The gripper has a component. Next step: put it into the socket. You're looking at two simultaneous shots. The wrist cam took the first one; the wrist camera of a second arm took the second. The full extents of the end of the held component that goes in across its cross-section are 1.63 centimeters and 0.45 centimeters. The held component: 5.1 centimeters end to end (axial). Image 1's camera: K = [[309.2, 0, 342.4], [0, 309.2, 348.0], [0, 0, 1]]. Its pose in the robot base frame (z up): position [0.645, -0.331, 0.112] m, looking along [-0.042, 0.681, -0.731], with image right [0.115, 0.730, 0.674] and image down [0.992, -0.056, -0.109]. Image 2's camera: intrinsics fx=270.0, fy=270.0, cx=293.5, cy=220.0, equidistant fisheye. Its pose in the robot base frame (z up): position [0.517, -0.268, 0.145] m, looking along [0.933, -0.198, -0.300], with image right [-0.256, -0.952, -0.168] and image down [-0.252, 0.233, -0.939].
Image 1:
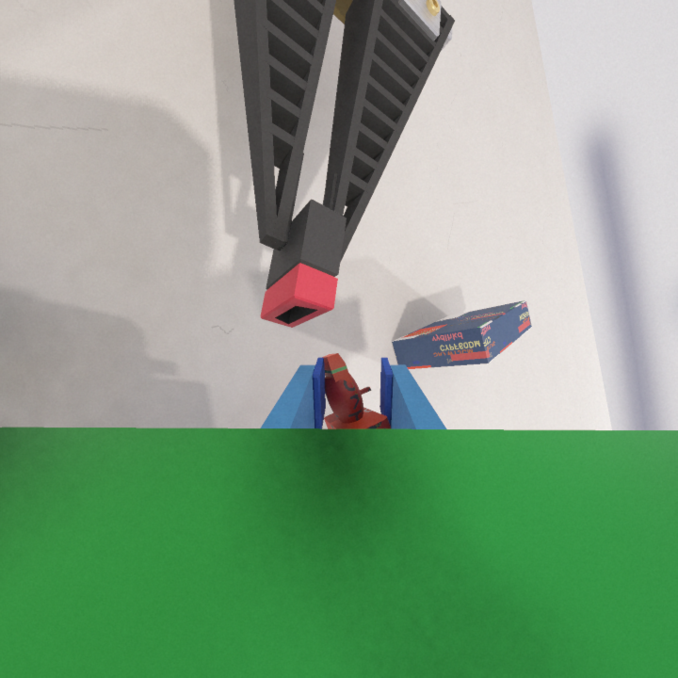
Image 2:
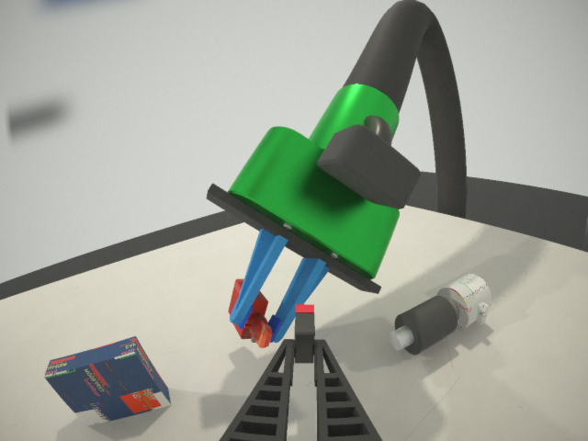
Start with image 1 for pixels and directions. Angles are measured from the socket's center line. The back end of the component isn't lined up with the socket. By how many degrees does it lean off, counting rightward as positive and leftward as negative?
+28.9°
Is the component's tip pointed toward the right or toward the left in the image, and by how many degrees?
Toward the left, 28.9°
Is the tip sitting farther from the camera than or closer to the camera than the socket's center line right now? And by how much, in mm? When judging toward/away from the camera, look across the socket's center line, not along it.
farther, 27 mm
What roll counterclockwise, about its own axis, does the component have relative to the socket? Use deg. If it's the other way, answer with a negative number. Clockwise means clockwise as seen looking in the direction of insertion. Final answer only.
+18.7
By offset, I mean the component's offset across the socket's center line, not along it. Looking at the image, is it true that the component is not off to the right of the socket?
No
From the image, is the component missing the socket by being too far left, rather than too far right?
No
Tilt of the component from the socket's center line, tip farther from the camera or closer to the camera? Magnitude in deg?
closer, 13.6°
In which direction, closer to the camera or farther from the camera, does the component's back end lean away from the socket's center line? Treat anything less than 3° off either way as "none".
farther
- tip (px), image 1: [328, 355]
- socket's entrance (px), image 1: [293, 315]
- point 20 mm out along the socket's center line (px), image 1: [279, 399]
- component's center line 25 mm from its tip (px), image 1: [355, 426]
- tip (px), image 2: [267, 340]
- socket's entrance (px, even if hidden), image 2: [304, 319]
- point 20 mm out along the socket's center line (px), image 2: [305, 299]
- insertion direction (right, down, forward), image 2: [-0.04, 0.29, -0.96]
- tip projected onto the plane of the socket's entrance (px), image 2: [267, 343]
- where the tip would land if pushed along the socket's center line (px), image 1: [329, 346]
